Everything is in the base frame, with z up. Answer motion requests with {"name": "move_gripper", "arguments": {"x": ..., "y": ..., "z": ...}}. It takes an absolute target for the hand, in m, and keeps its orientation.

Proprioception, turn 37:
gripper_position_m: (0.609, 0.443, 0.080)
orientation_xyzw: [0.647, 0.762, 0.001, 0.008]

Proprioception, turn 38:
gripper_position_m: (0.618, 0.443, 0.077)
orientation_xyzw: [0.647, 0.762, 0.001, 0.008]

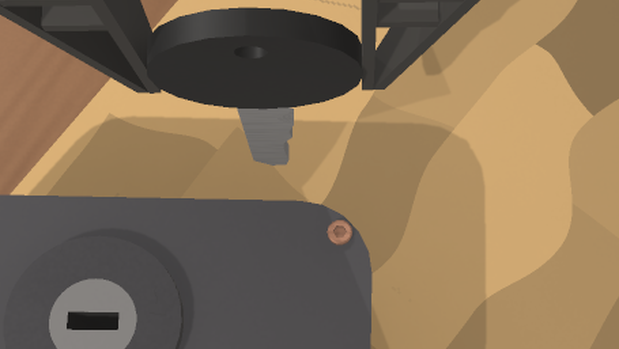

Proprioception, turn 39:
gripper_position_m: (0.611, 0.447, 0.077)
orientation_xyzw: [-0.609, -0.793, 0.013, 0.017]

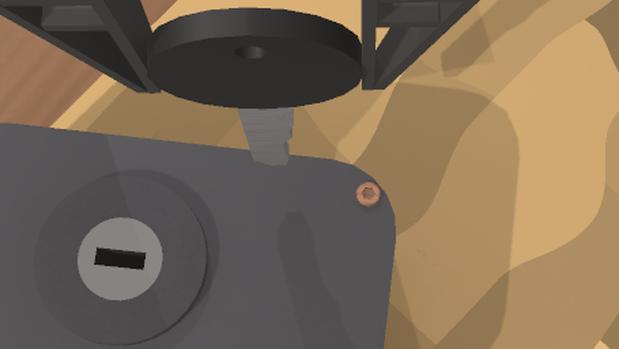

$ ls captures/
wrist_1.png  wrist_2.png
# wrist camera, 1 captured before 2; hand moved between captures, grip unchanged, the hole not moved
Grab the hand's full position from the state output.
(0.611, 0.447, 0.077)
